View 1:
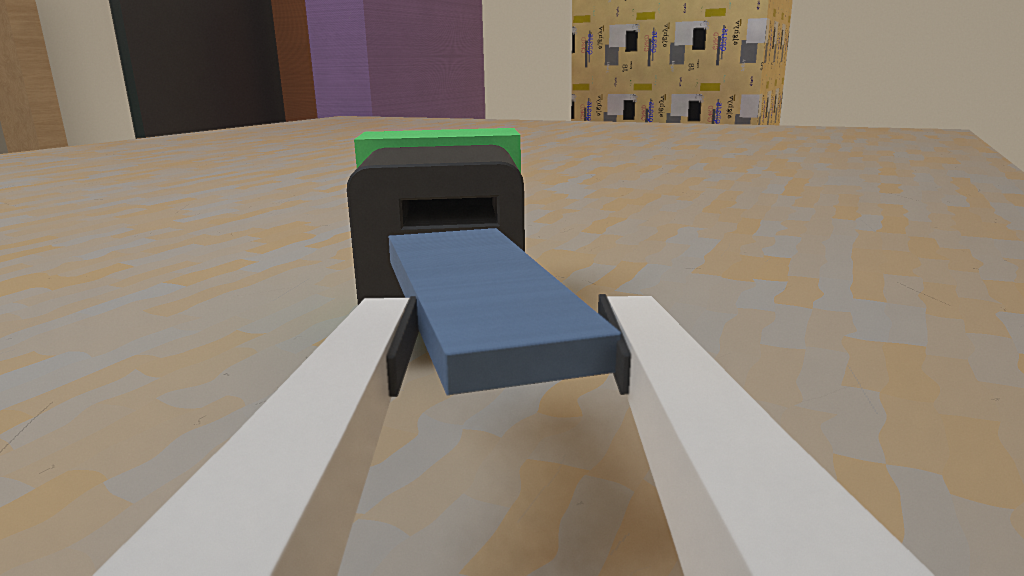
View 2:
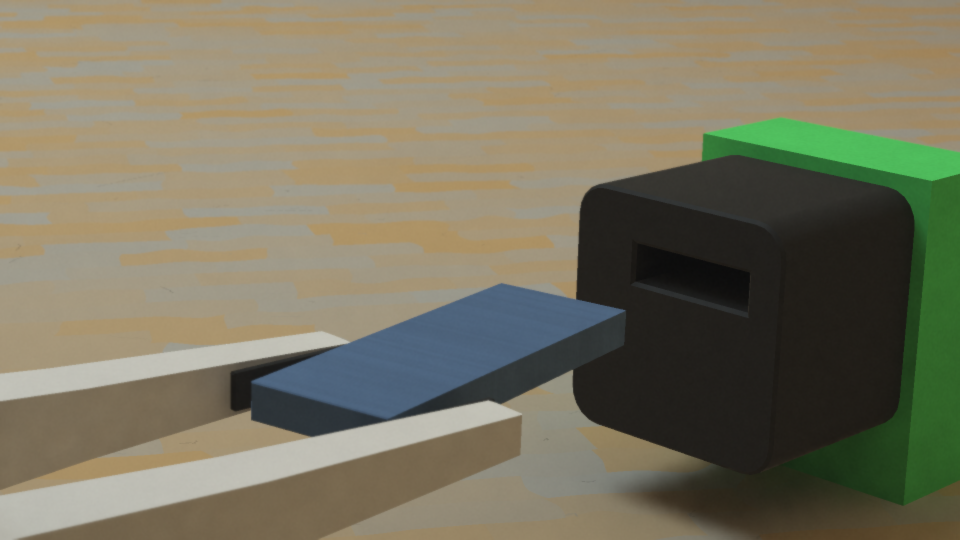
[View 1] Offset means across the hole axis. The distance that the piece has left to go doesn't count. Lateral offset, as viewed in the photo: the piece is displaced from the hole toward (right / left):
Left

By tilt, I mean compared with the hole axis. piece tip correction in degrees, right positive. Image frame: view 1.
11.4

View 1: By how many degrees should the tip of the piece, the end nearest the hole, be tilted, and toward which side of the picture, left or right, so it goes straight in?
11.4° to the right

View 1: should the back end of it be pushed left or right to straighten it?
left
